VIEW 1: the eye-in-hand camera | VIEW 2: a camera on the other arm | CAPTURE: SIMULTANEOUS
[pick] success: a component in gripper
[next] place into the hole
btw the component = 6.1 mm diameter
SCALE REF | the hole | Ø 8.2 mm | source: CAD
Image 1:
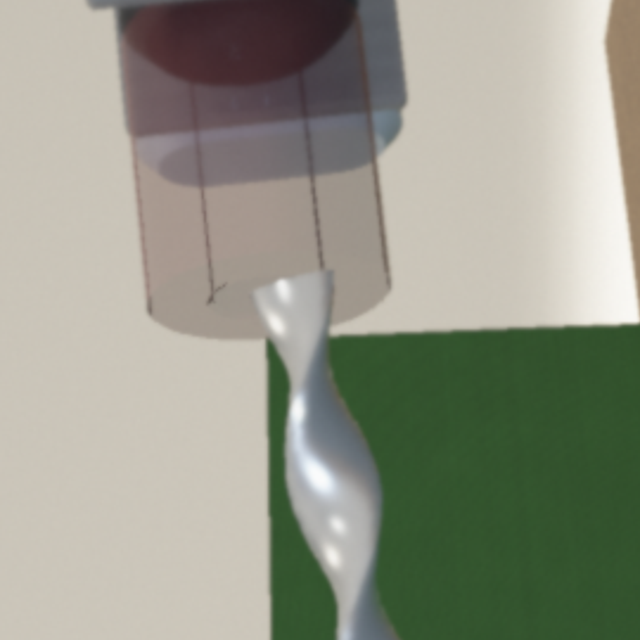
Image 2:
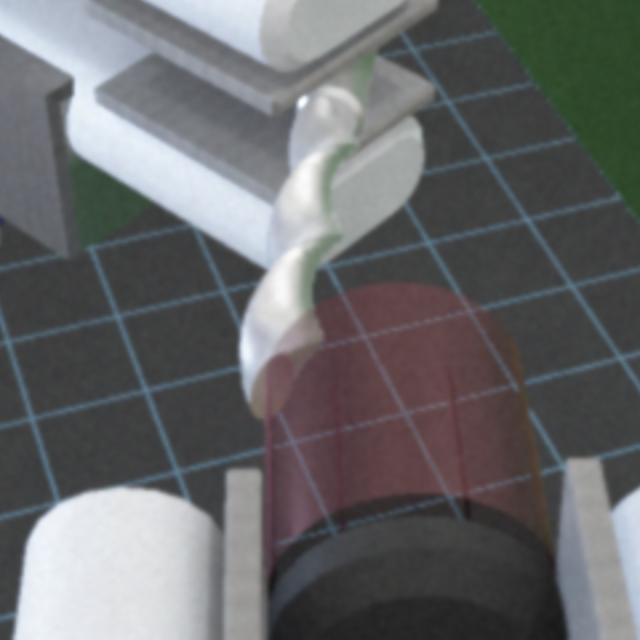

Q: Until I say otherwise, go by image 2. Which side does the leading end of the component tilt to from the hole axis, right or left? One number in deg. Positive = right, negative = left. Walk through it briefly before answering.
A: Leading end at (272, 386)
30 mm back along its center line: (316, 179)
If it were straight, that would be at (269, 148)
The difference has a component of 45.1 px right
At about 12.04 px/mm, that's 45.1 / 12.04 = 3.7 mm
Its tail end leans asin(3.7 / 30) = 7° that way, so its leading end points left
So: -7
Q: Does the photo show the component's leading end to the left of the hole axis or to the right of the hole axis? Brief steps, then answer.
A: Leading end at (272, 386), hole at (393, 384)
Gap along the axis ≈ 2.1 mm
Pushed straight in, it lands at (272, 407)
Its miss has a component of 121.9 px left
Scale that way ≈ 14.61 px/mm
Offset = 121.9 / 14.61 = 8.3 mm
So: Left
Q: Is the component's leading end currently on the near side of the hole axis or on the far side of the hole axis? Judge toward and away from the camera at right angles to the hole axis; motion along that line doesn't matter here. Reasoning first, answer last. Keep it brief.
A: Image 2: leading end at (272, 386), hole at (393, 384)
Image 1: leading end at (291, 283), hole at (269, 298)
Let g be the gap along the axis, d the offset away from image 2's camera, and s the offset to the right in image 2
s ≈ -8.3 mm
In image 2 it looks 0.6 mm out along the axis: 0.66 g - 0.75 d - 0.04 s = 0.6
In image 1 it looks -0.8 mm out along the axis: 0.94 g + 0.34 s = -0.8
Solving: g = 2.2 mm, d = 1.5 mm
So: Far side
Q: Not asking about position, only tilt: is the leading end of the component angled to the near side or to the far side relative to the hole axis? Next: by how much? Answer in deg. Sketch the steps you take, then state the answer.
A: Leading end at (272, 386)
30 mm back along its center line: (316, 179)
If it were straight, that would be at (269, 148)
The difference has a component of 30.9 px to the far side
At about 10.02 px/mm, that's 30.9 / 10.02 = 3.1 mm
Its tail end leans asin(3.1 / 30) = 6° that way, so its leading end points to the near side
So: Near side, 6°
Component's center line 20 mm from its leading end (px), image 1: (353, 578)
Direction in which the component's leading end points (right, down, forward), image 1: [-0.21, -0.98, -0.02]
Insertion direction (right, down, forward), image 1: [-0.11, -0.99, 0.11]
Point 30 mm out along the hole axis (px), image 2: (371, 142)
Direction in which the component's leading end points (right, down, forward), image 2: [-0.11, 0.53, -0.84]
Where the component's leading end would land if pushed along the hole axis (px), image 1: (288, 252)
